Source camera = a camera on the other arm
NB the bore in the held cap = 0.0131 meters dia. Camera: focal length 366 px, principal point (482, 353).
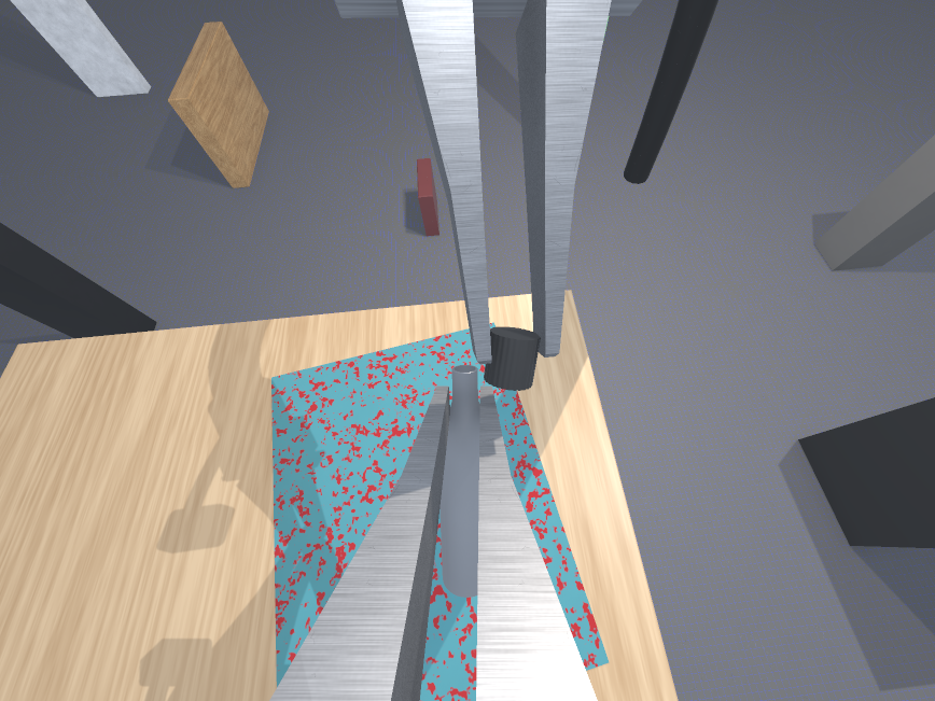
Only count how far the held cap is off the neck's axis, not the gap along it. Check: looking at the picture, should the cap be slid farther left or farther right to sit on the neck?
Farther left
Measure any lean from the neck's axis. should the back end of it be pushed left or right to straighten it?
left
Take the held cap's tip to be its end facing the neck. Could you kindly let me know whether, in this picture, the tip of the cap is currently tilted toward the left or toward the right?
The tip is tilted toward the left.
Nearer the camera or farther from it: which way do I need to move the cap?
Farther from it.
